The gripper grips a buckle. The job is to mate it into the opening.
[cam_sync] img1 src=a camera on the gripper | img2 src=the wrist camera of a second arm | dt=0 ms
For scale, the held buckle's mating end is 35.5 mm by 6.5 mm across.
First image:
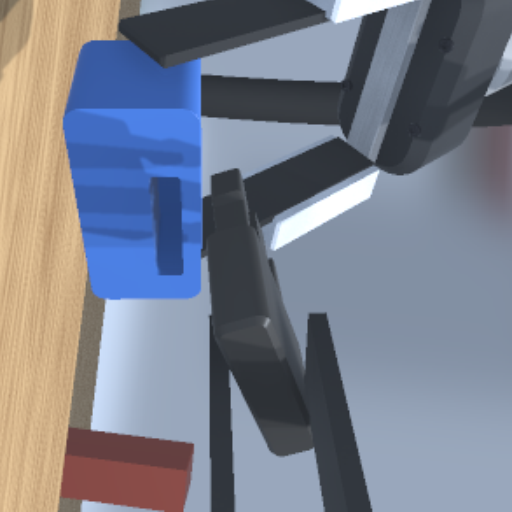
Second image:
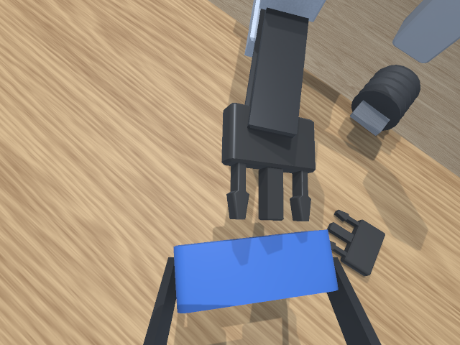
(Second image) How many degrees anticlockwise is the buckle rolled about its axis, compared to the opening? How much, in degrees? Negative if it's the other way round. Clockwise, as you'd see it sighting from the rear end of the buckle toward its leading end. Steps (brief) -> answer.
Across its leading end, its midline runs from (232, 219) to (304, 221)
Matched to the opening, that would run from (228, 219) to (311, 221)
So it's rolled about 18° anticlockwise
Final answer: +18
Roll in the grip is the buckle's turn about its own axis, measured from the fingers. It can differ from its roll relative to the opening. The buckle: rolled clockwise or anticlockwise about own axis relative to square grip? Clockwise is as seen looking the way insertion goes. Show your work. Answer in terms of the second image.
Across its leading end, its midline runs from (232, 219) to (304, 221)
Square in the fingers, that would run from (229, 219) to (310, 221)
So it's rolled about 17° anticlockwise
Final answer: Anticlockwise
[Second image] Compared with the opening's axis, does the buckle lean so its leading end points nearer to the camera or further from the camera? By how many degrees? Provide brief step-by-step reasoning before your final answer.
If it were straight, the buckle would be seen about 92° from end-on
It's seen about 91° from end-on
Its rear end leans 92 - 91 = 1° nearer to the camera, so its leading end points further from the camera
Final answer: Further, 1°
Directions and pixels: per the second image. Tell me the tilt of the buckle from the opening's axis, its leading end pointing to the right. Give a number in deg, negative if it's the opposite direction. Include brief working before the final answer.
Leading end at (270, 220)
30 mm back along its center line: (270, 143)
If it were straight, that would be at (260, 144)
The difference has a component of 9.9 px to the right
At about 2.52 px/mm, that's 9.9 / 2.52 = 3.9 mm
Its rear end leans asin(3.9 / 30) = 7° that way, so its leading end points to the left
Final answer: -7
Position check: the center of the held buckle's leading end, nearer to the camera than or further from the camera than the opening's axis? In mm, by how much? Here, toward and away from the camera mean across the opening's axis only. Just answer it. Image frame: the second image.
Nearer, 15.3 mm
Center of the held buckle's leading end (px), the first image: (244, 224)
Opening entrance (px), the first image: (167, 229)
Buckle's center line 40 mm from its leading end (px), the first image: (269, 386)
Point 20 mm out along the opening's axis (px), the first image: (163, 303)
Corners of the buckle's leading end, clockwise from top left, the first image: (209, 175), (238, 167), (276, 267), (249, 274)
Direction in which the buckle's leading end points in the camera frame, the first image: [-0.08, -0.53, 0.84]
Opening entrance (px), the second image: (241, 239)
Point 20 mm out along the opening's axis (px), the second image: (235, 193)
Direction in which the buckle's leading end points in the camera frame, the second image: [-0.02, 0.98, -0.18]
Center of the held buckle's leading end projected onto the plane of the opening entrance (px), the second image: (273, 236)
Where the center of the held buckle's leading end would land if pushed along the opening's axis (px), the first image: (243, 203)
